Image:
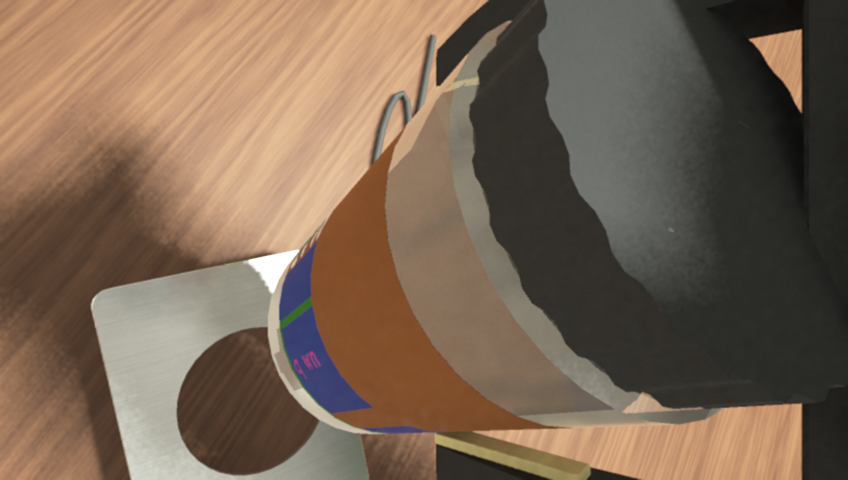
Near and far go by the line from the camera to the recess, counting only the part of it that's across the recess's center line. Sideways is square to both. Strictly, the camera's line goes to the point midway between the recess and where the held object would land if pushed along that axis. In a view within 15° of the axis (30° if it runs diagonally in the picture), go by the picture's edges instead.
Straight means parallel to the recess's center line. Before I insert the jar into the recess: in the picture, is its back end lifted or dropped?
Lifted
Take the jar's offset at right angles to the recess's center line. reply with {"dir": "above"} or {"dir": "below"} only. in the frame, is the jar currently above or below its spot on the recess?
{"dir": "above"}
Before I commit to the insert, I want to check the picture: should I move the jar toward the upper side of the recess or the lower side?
Move it toward the lower side in the picture.
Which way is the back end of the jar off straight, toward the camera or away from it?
Toward the camera, by 9°.
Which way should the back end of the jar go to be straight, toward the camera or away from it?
Away from the camera, by 9°.
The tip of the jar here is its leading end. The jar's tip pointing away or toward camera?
away
